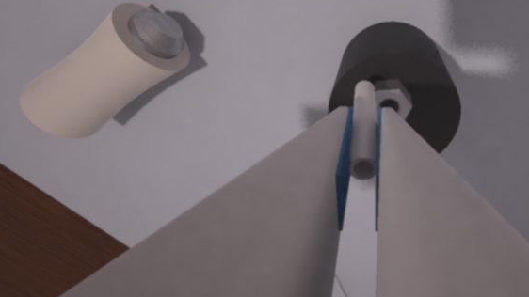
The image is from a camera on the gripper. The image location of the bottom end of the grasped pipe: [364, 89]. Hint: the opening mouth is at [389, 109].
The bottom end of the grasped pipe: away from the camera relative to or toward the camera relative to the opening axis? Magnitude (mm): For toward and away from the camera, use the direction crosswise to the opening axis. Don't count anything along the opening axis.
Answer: 10 mm toward

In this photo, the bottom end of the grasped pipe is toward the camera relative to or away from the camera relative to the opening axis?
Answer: Toward
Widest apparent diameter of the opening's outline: 20 px
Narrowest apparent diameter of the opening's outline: 17 px
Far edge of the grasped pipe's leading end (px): [364, 98]
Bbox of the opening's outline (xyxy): [379, 100, 399, 117]
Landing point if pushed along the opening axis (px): [365, 83]

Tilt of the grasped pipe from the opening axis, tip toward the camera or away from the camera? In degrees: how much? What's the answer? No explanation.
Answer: 1° away

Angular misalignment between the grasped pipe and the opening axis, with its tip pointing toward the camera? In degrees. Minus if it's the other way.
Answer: -1

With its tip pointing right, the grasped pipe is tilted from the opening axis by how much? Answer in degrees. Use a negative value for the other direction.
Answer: -2

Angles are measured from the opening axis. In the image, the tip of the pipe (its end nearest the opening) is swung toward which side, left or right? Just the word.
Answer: left
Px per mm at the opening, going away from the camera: 2.4
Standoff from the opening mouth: 5 mm
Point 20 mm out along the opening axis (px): [390, 137]
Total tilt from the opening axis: 2°
